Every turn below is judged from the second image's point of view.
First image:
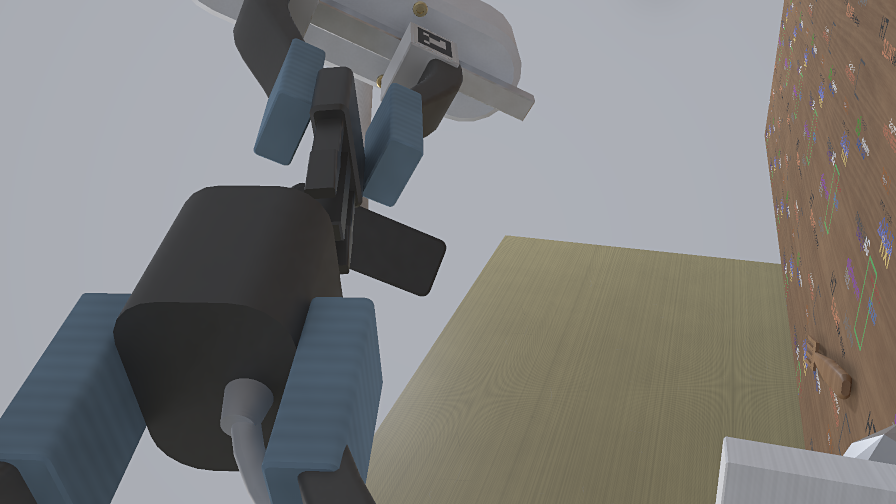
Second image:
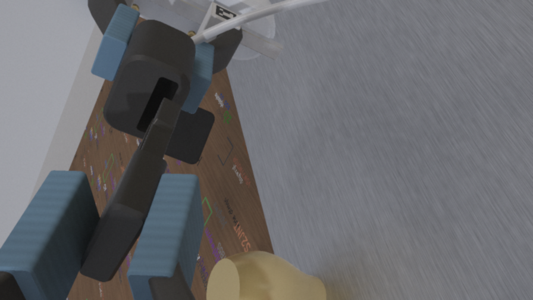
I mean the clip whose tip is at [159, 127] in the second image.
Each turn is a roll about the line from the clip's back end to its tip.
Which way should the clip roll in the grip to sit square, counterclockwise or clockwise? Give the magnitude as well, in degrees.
31 deg counterclockwise
